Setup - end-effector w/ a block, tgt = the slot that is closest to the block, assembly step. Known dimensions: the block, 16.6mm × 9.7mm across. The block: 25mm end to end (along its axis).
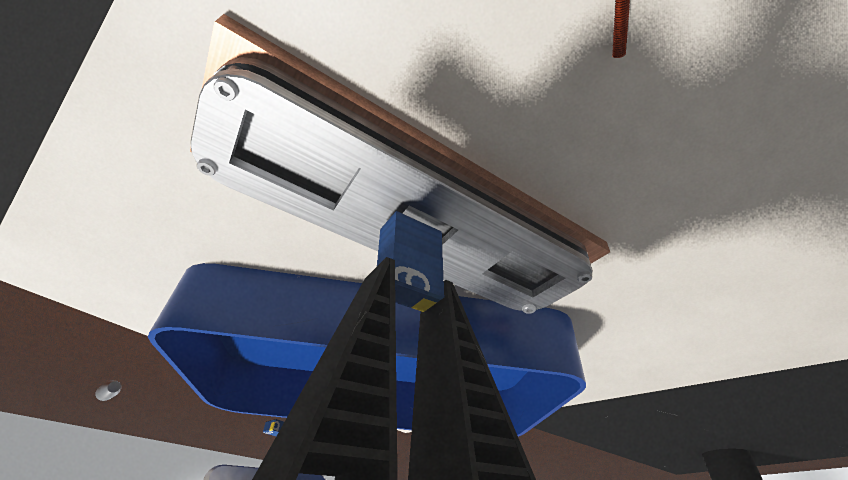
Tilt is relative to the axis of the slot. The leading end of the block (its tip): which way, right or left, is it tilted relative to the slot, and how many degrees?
Left, 3°

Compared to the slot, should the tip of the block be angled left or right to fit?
Right.

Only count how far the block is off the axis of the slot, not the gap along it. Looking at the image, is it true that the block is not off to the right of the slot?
Yes

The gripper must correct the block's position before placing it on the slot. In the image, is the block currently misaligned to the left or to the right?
To the left

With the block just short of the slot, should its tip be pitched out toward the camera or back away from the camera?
Back away from the camera

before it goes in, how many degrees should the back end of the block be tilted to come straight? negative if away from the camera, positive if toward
+2°

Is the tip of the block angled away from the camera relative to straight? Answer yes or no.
no

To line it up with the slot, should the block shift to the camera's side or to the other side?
the other side
